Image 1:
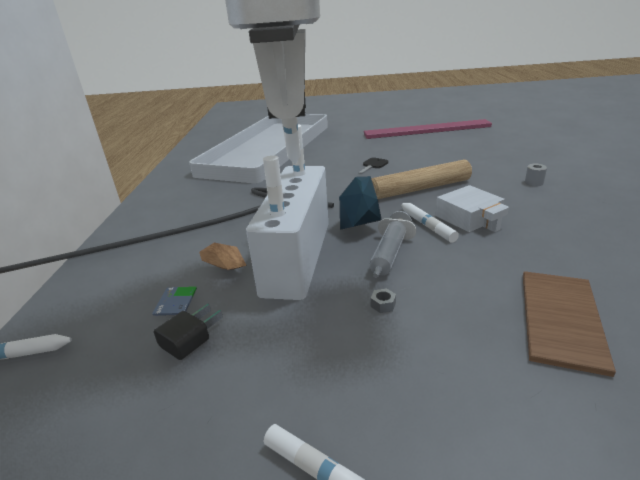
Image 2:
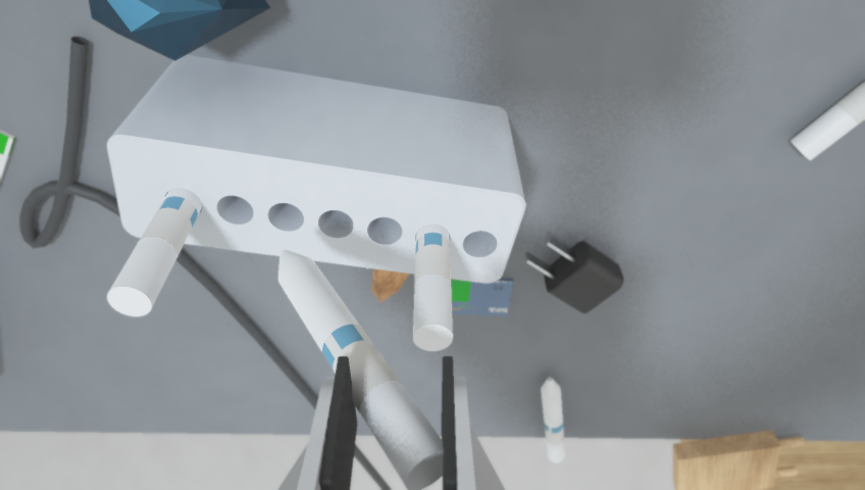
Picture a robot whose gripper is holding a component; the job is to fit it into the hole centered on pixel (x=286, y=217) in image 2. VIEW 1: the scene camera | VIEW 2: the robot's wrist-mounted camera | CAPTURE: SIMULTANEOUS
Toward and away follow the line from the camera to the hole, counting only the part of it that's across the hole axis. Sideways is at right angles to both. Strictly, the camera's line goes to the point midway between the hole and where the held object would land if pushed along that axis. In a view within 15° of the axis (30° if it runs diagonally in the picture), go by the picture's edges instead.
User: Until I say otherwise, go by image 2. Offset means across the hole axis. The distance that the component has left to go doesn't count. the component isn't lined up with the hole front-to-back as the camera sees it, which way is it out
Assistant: forward, toward the camera
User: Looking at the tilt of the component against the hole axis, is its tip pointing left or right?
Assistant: Left
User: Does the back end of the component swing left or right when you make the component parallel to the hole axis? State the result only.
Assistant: Left
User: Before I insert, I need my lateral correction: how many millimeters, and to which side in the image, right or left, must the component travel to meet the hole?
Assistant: 3 mm, left
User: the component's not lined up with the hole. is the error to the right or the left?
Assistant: to the right
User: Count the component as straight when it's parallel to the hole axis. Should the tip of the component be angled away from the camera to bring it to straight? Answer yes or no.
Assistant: no
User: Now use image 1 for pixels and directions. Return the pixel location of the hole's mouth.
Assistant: [291, 187]
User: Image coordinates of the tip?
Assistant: [294, 162]
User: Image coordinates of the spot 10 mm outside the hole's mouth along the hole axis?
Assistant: [290, 176]
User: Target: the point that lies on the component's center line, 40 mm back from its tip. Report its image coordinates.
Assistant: [290, 127]
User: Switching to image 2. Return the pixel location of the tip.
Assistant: [284, 253]
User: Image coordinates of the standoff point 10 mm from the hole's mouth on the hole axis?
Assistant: [279, 237]
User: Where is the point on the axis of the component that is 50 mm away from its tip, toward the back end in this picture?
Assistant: [365, 375]
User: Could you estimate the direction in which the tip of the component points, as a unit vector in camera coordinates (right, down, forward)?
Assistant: [-0.53, -0.53, 0.67]
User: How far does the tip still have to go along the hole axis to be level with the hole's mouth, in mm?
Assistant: 23 mm
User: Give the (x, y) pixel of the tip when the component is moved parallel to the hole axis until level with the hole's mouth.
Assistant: [299, 204]
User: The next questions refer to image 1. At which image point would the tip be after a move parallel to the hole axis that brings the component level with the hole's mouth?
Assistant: [297, 189]
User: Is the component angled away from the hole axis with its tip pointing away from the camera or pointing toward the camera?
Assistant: Away
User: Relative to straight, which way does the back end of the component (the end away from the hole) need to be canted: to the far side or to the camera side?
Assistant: Far side
